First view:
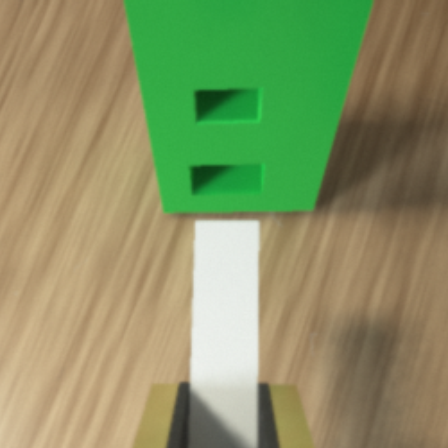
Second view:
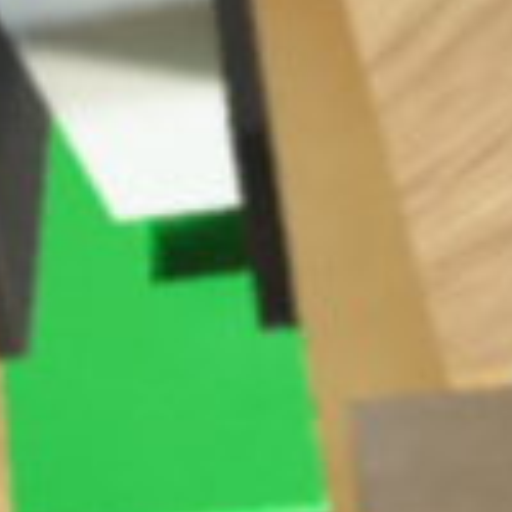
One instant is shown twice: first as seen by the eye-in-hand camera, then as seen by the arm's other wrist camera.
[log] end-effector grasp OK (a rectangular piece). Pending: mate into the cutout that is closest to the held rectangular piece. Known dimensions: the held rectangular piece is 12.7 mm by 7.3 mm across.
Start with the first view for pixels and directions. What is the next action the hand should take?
It's lined up and straight, so slide it straight in.
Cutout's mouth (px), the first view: (227, 107)
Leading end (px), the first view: (226, 229)
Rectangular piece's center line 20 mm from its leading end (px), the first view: (225, 320)
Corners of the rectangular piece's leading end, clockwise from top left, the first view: (197, 220), (256, 220), (254, 237), (199, 238)
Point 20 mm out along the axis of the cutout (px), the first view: (226, 189)
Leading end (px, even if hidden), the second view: (179, 175)
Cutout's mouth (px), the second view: (205, 239)
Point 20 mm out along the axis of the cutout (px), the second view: (189, 197)
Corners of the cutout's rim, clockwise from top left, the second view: (141, 211), (261, 195), (271, 268), (149, 282)
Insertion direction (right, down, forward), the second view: [0.19, 0.32, 0.93]
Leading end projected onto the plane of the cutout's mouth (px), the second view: (204, 240)
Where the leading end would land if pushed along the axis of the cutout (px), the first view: (228, 106)
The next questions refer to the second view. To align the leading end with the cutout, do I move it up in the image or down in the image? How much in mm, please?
Up, 0.1 mm
